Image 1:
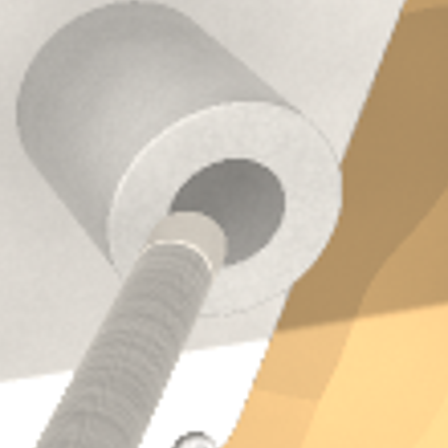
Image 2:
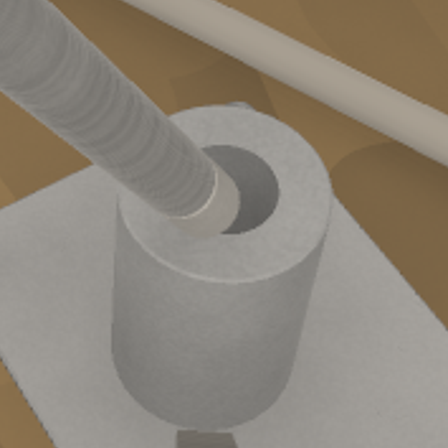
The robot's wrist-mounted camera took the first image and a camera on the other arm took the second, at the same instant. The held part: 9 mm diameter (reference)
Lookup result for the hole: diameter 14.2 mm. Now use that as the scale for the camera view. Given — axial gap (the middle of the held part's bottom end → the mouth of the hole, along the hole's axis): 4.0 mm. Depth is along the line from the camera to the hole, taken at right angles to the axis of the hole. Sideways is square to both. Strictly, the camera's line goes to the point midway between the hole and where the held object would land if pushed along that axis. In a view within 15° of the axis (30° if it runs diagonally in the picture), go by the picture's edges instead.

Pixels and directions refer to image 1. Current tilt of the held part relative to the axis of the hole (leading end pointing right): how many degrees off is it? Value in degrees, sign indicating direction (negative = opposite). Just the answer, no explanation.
19

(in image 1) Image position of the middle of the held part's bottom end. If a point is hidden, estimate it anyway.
(188, 244)

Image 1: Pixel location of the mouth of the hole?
(225, 213)

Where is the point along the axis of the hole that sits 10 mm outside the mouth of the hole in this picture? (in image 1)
(256, 245)

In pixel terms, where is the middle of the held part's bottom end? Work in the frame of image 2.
(207, 205)

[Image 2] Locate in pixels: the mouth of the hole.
(224, 188)

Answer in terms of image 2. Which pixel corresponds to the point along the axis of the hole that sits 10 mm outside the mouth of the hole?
(231, 142)

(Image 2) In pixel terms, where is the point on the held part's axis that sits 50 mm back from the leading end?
(58, 76)

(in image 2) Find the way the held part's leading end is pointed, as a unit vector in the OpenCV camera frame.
[0.39, 0.27, 0.88]

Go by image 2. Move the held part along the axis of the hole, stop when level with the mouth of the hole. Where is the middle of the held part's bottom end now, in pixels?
(205, 222)

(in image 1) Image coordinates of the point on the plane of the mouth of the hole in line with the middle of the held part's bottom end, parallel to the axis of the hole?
(177, 231)
